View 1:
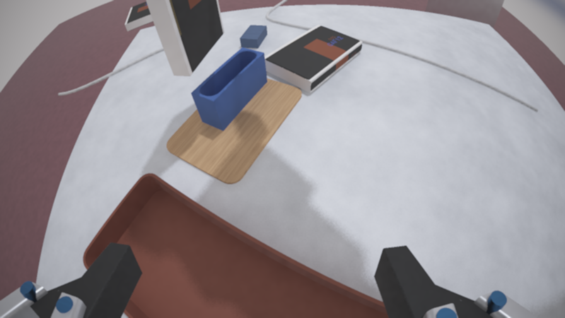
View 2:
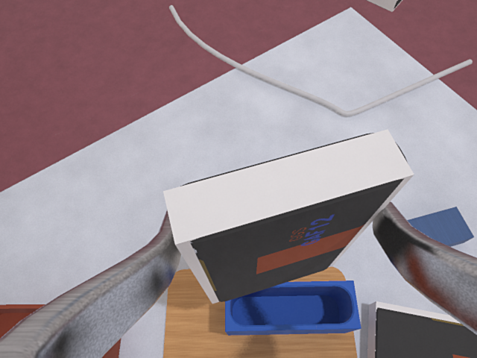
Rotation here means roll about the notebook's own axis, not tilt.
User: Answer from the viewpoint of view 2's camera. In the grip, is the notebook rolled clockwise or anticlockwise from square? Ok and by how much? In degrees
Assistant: 15.7 degrees anticlockwise
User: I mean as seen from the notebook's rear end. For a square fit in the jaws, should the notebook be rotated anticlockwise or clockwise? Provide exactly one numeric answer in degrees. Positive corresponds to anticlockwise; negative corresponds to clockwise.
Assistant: -15.7
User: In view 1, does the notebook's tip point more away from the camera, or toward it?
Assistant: Away
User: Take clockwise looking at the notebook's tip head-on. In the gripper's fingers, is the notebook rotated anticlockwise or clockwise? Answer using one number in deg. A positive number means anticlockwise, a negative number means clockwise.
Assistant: -15.7
